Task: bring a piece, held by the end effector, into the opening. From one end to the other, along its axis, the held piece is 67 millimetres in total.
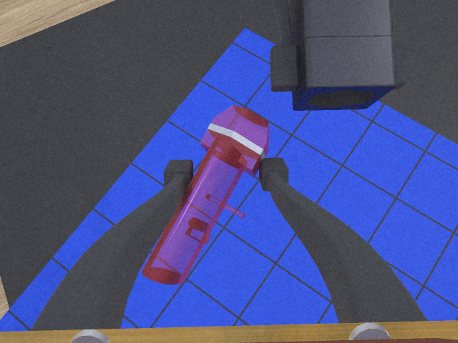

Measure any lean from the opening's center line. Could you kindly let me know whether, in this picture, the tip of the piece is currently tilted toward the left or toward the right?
The tip is tilted toward the right.

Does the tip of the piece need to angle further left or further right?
Further left

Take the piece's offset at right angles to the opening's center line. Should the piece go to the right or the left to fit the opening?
It should go to the right.

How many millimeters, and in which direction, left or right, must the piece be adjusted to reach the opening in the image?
33 mm, right

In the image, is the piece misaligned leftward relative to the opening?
Yes

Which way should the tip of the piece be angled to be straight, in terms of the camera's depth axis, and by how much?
Toward the camera, 6°

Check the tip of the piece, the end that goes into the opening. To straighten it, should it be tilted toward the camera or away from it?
Toward the camera

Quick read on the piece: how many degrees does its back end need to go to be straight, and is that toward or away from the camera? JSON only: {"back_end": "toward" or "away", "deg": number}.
{"back_end": "away", "deg": 6}
